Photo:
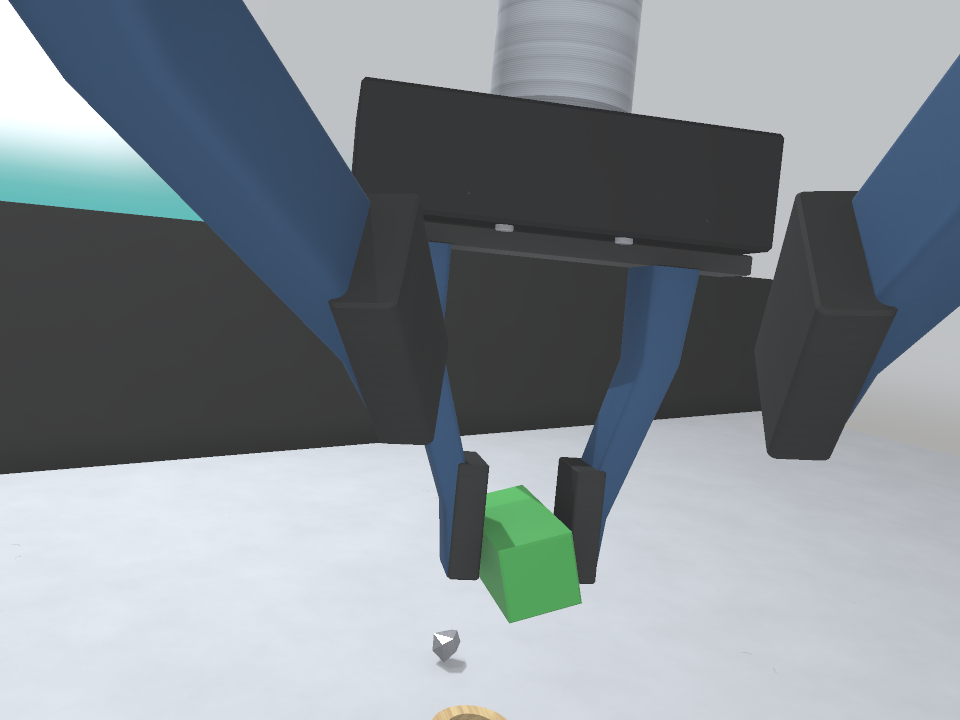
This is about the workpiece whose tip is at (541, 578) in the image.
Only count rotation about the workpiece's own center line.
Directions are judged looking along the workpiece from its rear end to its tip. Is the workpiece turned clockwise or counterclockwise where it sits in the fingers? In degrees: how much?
15° clockwise
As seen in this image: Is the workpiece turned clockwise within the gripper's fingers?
no
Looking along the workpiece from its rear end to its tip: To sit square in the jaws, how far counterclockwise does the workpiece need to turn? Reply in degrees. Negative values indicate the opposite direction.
15
